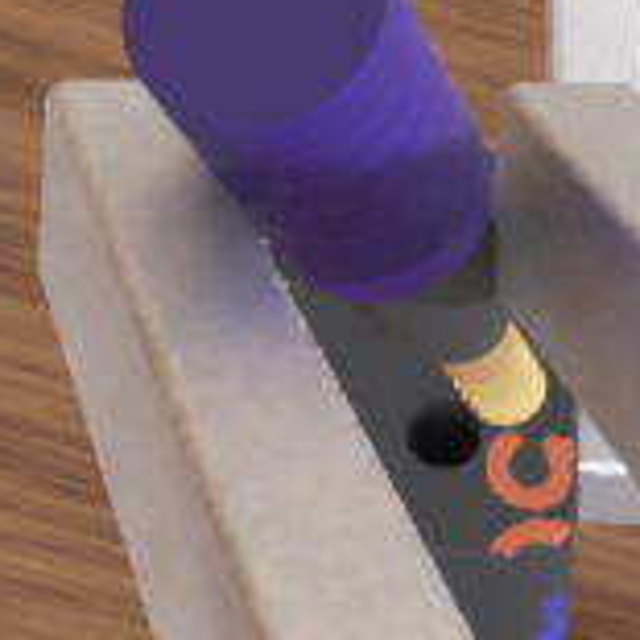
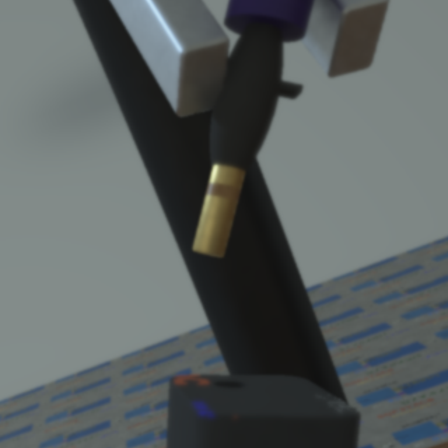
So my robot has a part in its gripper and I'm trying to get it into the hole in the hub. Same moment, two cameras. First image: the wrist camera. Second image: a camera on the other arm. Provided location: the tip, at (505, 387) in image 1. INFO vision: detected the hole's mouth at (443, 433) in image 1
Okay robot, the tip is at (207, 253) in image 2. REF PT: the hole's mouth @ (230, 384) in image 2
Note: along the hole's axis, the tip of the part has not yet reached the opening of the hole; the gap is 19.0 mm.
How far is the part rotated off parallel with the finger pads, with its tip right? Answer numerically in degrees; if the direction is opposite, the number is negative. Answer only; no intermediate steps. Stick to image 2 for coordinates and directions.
-27
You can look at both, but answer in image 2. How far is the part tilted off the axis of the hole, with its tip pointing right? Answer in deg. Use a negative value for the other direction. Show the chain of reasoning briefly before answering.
Tip at (207, 253)
30 mm back along its center line: (260, 44)
If it were straight, that would be at (220, 36)
The difference has a component of 40.9 px right
At about 7.25 px/mm, that's 40.9 / 7.25 = 5.6 mm
Its tail end leans asin(5.6 / 30) = 11° that way, so its tip points left
Final answer: -11
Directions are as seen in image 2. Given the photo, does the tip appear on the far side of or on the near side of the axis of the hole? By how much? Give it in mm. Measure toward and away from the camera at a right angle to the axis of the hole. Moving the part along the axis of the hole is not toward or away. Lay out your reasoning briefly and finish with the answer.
Image 2: tip at (207, 253), hole at (230, 384)
Image 1: tip at (505, 387), hole at (443, 433)
Let g be the gap along the axis, d the offset away from image 2's camera, and s the offset to the right in image 2
s ≈ -4.5 mm
In image 2 it looks 19.2 mm out along the axis: 0.98 g + 0.19 d = 19.2
In image 1 it looks 2.8 mm out along the axis: 0.34 g - 0.91 d + 0.22 s = 2.8
Solving: g = 19.0 mm, d = 2.9 mm
Final answer: far side, 2.9 mm
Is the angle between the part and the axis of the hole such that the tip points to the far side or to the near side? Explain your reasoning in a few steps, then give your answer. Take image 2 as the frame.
If it were straight, the part would be seen about 87° from end-on
It's seen about 93° from end-on
Its tail end leans 93 - 87 = 6° to the far side, so its tip points to the near side
Final answer: near side
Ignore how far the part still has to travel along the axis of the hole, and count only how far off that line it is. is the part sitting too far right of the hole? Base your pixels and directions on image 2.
no
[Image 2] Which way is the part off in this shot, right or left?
It's off to the left.
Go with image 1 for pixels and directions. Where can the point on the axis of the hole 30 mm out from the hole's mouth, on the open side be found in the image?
(438, 249)
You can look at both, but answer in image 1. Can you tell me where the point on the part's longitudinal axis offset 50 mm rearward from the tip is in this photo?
(276, 42)
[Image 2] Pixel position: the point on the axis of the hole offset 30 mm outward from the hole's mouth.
(243, 176)
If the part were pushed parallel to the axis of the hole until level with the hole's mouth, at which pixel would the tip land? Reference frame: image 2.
(200, 379)
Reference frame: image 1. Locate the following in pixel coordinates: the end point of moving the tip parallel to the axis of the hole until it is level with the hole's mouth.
(502, 493)
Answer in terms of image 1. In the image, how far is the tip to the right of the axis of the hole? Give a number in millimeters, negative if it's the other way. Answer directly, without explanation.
3.8
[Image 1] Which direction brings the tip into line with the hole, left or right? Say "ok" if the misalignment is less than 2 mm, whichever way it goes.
left
